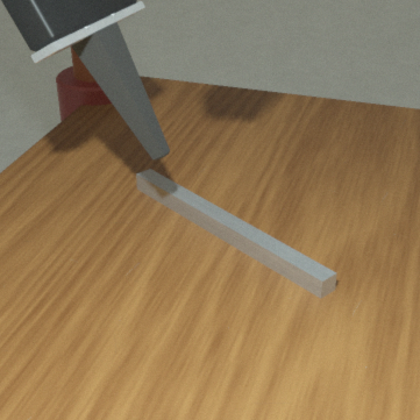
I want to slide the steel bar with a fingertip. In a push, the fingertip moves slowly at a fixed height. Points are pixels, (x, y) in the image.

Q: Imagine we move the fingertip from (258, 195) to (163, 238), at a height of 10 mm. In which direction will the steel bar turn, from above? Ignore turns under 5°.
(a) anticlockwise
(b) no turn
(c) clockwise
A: a
